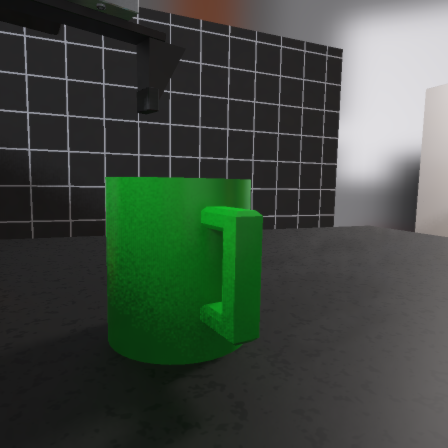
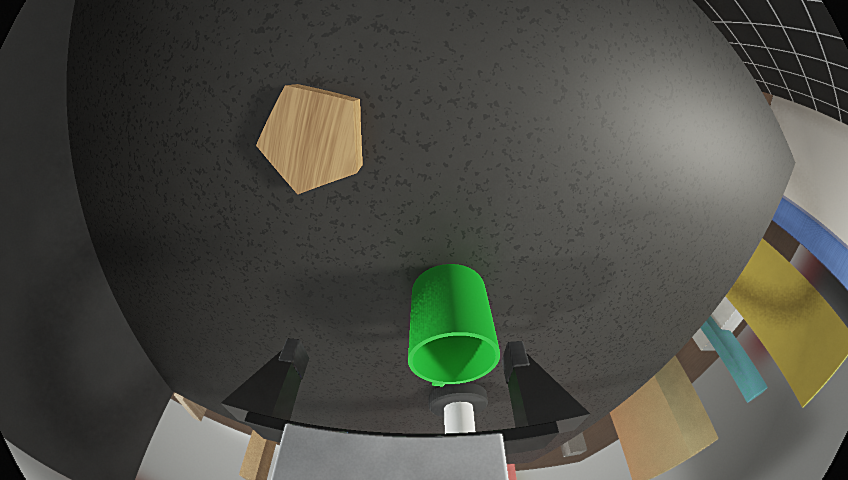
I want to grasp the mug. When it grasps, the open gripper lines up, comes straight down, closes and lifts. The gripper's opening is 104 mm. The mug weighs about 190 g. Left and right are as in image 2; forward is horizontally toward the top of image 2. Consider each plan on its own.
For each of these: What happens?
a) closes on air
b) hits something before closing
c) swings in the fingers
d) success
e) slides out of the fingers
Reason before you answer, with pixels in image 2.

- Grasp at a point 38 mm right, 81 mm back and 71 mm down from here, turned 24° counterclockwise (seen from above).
Open fingertips: [402, 357] and [512, 324]
Their height above the table: 57 mm
Way in: clear.
The fingers overlap it by 25 mm from their tips.
Width at the pads: 72 mm
Once gripped, the pads press on it head-on.
Weight: about 190 g
Center of mass: [449, 323], 5 mm horizontally from the middle of where it's gripped
The pads can hold that.
Answer: d

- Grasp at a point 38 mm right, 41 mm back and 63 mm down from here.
Open fingertips: [391, 320] and [525, 316]
Their height above the table: 65 mm
Way in: clear.
The fingers overlap it by 16 mm from their tips.
They meet a corner or a slope.
That's too steep for friction to hold.
Answer: e

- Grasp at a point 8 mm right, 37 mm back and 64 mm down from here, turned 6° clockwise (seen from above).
Open fingertips: [351, 309] and [487, 317]
Their height above the table: 64 mm
Way in: a finger hits the mug at [489, 341].
Answer: b
